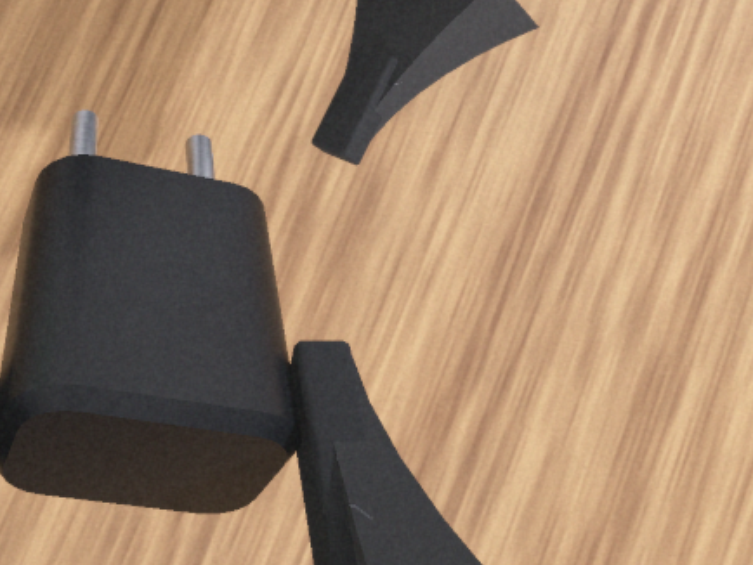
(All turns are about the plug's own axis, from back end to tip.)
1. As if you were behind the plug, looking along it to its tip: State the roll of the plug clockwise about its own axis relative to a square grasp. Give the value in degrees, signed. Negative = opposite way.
16
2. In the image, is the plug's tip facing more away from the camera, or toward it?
away
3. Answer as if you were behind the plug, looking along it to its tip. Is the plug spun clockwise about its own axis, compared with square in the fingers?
yes
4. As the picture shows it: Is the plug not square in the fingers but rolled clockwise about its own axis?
yes
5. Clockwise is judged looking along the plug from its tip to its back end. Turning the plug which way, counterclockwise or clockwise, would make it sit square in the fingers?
clockwise
